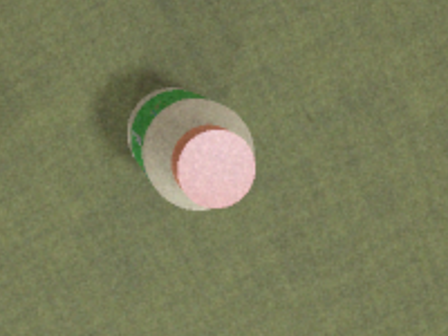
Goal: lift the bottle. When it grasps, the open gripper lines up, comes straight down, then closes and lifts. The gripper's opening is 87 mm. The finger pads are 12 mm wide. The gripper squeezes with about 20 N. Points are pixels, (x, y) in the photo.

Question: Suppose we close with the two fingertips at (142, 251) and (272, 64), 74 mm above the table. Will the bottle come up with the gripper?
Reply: Yes
